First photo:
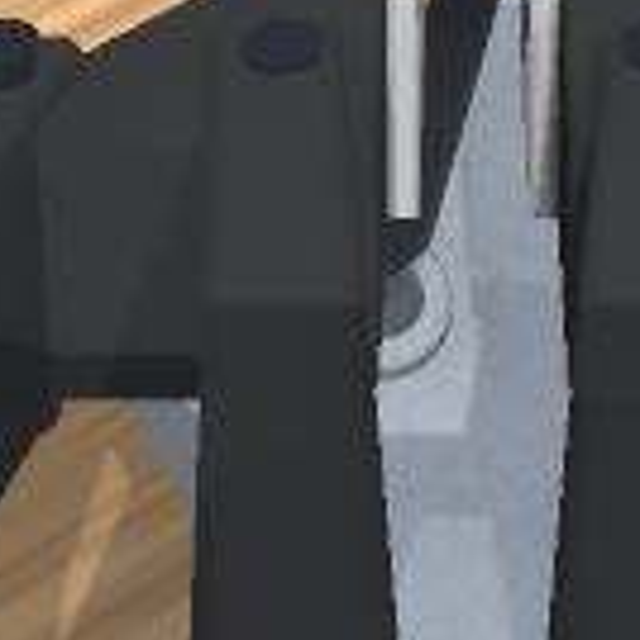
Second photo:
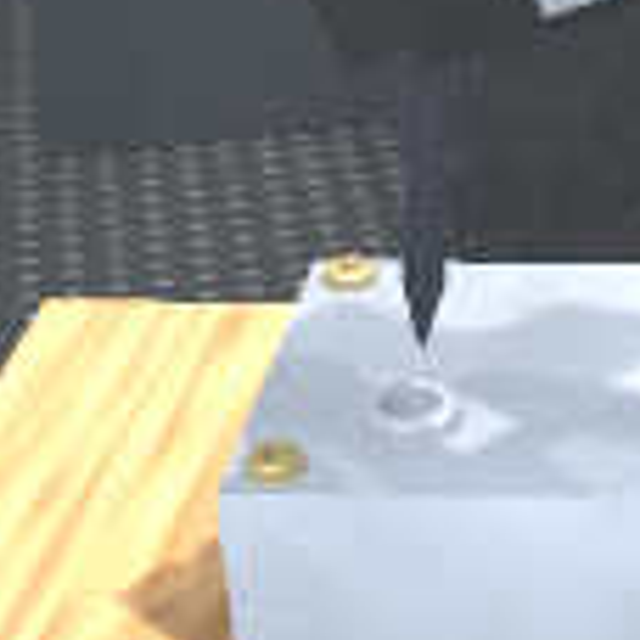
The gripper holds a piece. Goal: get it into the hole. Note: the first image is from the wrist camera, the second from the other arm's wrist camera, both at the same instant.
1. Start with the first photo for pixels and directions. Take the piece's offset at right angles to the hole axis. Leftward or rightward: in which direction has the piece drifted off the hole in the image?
Rightward
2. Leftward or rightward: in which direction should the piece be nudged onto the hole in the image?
Leftward
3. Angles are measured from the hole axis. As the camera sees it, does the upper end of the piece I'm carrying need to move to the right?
No
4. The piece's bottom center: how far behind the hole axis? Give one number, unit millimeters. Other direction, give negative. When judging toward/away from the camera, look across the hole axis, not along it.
-1.6
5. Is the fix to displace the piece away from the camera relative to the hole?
Yes
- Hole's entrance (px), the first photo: (381, 297)
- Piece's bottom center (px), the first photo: (390, 274)
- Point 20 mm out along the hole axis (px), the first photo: (374, 174)
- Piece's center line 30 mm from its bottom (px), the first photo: (443, 75)
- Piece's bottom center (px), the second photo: (421, 345)
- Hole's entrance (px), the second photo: (410, 401)
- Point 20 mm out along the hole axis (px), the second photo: (396, 238)
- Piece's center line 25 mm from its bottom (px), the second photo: (429, 126)
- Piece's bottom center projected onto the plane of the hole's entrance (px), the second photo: (425, 402)
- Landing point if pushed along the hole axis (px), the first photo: (392, 315)
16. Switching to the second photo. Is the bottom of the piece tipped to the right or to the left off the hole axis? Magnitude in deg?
Left, 6.3 degrees
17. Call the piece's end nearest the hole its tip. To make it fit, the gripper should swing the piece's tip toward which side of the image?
Right
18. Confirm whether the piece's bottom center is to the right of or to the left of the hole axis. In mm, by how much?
Right, 1.7 mm
